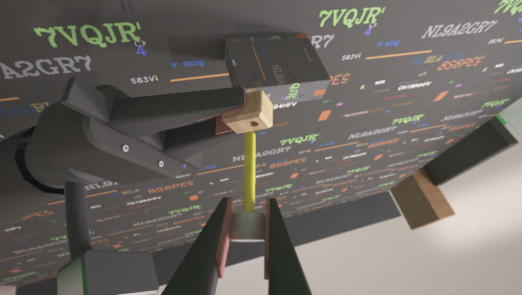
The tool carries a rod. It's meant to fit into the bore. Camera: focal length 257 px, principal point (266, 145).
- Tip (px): (250, 131)
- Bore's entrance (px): (253, 123)
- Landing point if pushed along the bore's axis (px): (251, 115)
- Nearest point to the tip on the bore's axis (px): (253, 140)

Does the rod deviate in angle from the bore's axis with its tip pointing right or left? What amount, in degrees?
Left, 1 degree

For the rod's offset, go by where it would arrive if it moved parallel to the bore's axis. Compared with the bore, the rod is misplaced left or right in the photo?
Left

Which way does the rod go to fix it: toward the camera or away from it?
Away from the camera, 10.8 mm.

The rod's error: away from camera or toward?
Toward the camera.
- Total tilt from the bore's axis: 1 degree
